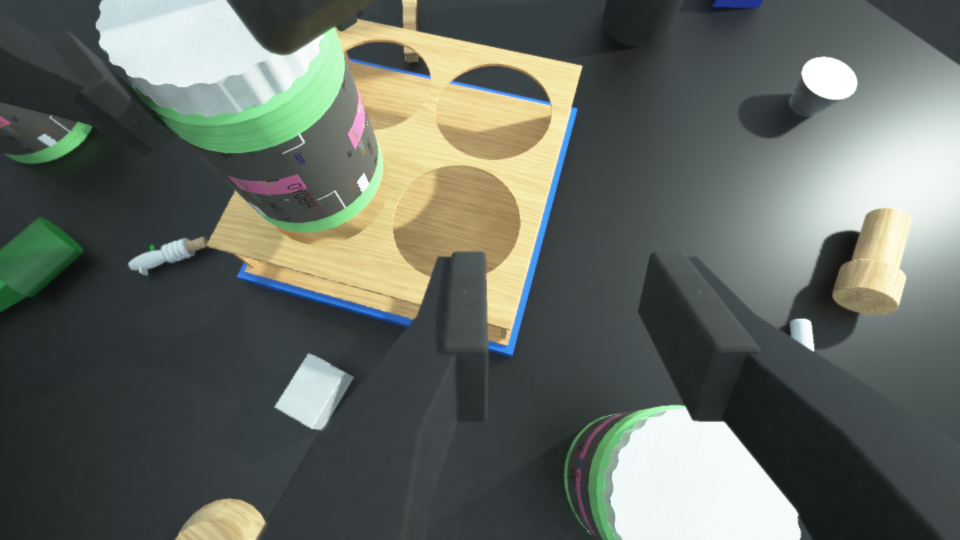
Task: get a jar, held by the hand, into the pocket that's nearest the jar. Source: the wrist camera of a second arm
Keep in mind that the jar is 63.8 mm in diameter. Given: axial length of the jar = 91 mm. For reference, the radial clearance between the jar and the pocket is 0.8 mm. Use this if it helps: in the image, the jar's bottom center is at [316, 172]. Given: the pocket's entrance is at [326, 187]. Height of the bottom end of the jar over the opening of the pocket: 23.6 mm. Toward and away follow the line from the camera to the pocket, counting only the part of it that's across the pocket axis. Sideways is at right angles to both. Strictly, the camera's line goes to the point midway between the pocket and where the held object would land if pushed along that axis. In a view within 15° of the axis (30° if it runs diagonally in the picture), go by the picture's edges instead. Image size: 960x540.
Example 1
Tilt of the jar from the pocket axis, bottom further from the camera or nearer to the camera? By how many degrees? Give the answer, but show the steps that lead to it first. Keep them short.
If it were straight, the jar would be seen about 37° from end-on
It's seen about 37° from end-on
Its rear end leans 37 - 37 = 0°
So: 0°
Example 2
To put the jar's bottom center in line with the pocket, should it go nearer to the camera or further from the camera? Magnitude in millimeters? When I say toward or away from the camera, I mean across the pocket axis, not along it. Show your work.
Bottom at [316, 172], pocket at [326, 187]
Gap along the axis ≈ 23.6 mm
Pushed straight in, it lands at [332, 197]
Its miss has a component of 10.9 px nearer to the camera
Scale that way ≈ 1.65 px/mm
Offset = 10.9 / 1.65 = 6.6 mm
So: further, 6.6 mm
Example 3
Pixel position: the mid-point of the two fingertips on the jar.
[247, 65]
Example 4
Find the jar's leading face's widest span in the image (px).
129 px
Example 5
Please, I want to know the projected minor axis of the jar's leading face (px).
106 px
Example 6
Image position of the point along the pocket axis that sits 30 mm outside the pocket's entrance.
[305, 154]
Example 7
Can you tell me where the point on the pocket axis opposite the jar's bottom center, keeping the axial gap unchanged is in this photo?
[310, 162]
